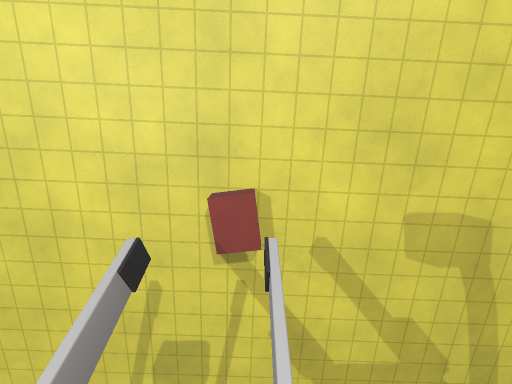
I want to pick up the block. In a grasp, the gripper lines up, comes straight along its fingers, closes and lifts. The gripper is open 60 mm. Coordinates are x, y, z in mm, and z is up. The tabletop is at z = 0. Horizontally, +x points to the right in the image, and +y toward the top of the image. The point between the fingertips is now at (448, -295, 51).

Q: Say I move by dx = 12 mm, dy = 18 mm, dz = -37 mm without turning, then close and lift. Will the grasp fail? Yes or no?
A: No

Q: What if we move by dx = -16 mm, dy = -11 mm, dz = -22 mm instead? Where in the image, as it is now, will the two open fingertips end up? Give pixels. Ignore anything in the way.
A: (141, 247) and (237, 247)

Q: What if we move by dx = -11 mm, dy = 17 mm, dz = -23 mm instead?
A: (144, 203) and (244, 202)

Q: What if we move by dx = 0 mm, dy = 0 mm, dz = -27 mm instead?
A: (168, 227) and (262, 227)

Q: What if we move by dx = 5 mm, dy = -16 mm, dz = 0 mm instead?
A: (158, 276) and (273, 275)

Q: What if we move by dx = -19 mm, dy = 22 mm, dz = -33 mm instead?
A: (139, 192) and (232, 191)
